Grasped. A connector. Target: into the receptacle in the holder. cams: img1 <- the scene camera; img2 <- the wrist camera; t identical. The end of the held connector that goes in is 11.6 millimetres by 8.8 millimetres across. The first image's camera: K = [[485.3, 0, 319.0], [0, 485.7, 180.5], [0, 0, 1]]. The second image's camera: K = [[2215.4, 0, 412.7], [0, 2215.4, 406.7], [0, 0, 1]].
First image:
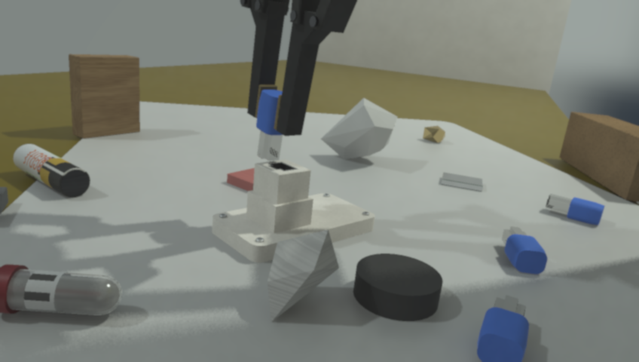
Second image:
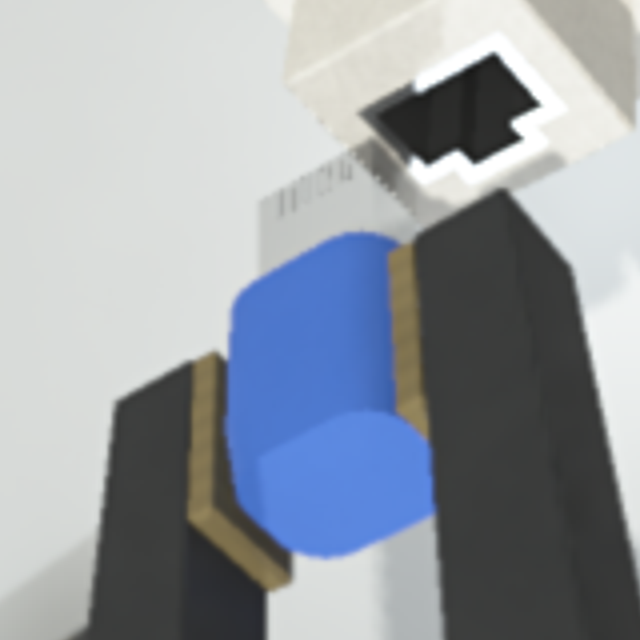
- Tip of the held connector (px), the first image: (268, 156)
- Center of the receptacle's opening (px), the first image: (282, 166)
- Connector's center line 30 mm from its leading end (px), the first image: (275, 103)
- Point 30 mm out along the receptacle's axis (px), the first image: (287, 109)
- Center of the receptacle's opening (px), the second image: (460, 110)
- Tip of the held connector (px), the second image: (336, 193)
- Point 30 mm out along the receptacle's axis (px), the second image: (445, 373)
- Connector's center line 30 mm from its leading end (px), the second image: (344, 440)
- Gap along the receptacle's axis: 1.9 mm
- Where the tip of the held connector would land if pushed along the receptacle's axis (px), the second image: (338, 179)
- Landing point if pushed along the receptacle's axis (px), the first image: (267, 160)
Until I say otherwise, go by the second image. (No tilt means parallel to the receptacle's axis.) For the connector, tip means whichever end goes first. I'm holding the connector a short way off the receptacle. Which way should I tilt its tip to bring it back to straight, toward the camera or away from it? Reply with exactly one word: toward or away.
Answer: toward
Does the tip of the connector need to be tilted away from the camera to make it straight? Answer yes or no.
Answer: no
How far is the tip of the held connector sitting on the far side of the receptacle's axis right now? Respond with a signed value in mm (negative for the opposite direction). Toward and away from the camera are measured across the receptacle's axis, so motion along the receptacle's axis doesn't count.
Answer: 8.8
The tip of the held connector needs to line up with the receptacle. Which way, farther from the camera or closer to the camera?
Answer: Closer
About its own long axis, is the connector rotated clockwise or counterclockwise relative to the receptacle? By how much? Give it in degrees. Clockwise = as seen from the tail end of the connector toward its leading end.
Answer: Clockwise, 3°
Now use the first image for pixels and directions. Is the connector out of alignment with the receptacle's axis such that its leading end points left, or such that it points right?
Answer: Left
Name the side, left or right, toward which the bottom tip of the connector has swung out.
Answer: left
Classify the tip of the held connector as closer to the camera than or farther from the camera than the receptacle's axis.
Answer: Farther
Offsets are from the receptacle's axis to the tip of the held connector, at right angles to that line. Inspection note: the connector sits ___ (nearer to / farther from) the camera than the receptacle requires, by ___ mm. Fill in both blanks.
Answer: Farther from, 10.2 mm
